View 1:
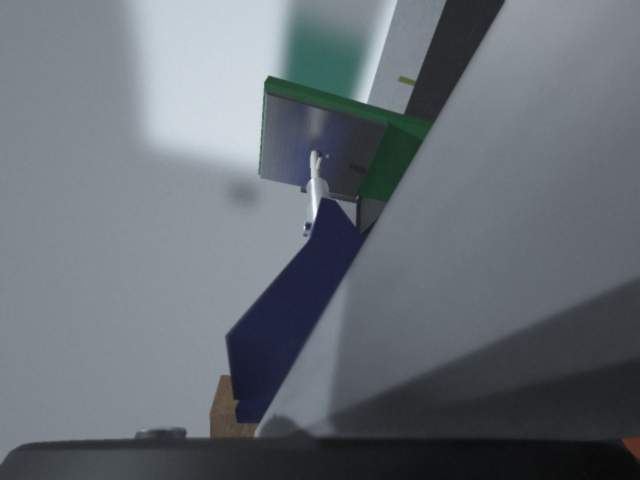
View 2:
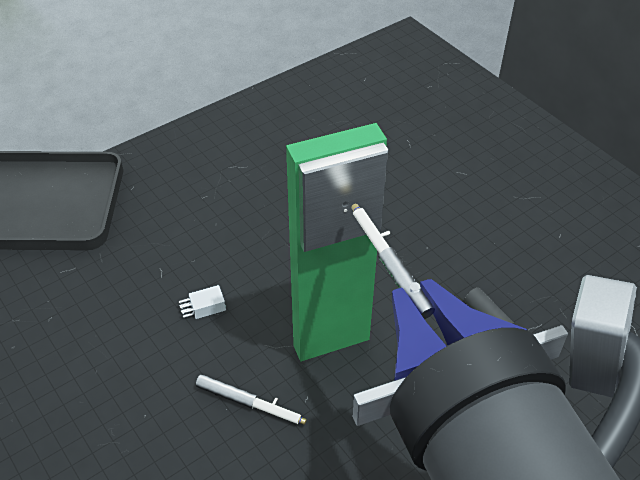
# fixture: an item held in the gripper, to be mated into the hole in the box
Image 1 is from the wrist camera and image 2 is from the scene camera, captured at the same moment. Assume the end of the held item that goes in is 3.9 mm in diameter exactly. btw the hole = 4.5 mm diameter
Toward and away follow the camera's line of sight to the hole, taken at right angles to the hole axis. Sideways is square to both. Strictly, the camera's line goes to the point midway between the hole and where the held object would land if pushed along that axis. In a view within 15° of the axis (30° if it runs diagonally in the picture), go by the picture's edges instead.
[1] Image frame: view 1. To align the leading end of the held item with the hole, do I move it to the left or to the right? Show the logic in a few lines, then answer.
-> Tip at x=314, y=153, hole at x=319, y=154
Gap along the axis ≈ 6.2 mm
Pushed straight in, it lands at x=314, y=148
Its miss has a component of 4.8 px to the left
Scale that way ≈ 1.72 px/mm
Offset = 4.8 / 1.72 = 2.8 mm
Final answer: Right
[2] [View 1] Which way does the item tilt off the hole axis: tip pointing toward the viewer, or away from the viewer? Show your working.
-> Tip at x=314, y=153
50 mm back along its center line: x=318, y=203
If it were straight, that would be at x=312, y=211
The difference has a component of 7.5 px toward the viewer
At about 1.95 px/mm, that's 7.5 / 1.95 = 3.8 mm
Its tail end leans asin(3.8 / 50) = 4° that way, so its tip points away from the viewer
Final answer: Away
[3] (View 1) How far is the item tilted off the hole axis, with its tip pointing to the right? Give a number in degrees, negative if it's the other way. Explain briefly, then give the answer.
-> Tip at x=314, y=153
50 mm back along its center line: x=318, y=203
If it were straight, that would be at x=312, y=211
The difference has a component of 6.4 px to the right
At about 2.48 px/mm, that's 6.4 / 2.48 = 2.6 mm
Its tail end leans asin(2.6 / 50) = 3° that way, so its tip points to the left
Final answer: -3
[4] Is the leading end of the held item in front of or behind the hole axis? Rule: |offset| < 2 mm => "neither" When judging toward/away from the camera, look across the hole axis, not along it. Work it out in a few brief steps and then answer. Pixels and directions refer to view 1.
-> View 1: tip at x=314, y=153, hole at x=319, y=154
View 2: tip at x=354, y=206, hole at x=345, y=204
Let g be the gap along the axis, d the offset away from view 1's camera, and s the offset to the right in view 1
s ≈ -2.8 mm
In view 1 it looks -0.4 mm out along the axis: 0.45 g + 0.9 d + 0.02 s = -0.4
In view 2 it looks 3.4 mm out along the axis: 0.77 g - 0.1 d + 0.63 s = 3.4
Solving: g = 6.3 mm, d = -3.5 mm
Final answer: In front
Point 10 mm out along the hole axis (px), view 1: x=319, y=162
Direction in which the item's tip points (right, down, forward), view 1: [-0.05, -0.68, 0.74]
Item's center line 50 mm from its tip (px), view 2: x=397, y=270
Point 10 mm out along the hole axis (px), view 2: x=352, y=216
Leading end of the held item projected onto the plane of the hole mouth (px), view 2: x=350, y=198
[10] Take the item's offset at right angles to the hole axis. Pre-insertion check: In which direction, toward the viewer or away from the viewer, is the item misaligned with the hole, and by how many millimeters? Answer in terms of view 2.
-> Toward the viewer, 2.2 mm
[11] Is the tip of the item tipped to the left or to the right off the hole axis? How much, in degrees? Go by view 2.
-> Left, 4 degrees
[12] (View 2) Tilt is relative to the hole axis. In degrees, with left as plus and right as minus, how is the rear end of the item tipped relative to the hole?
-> -4°
